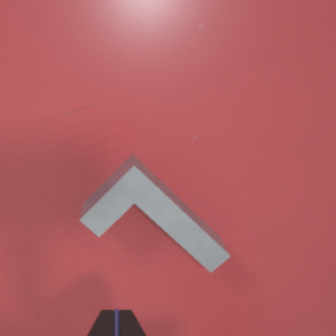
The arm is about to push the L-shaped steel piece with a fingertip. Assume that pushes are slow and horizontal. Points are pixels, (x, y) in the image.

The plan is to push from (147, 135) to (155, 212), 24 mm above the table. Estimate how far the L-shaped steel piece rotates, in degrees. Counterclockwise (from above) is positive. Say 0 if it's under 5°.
26
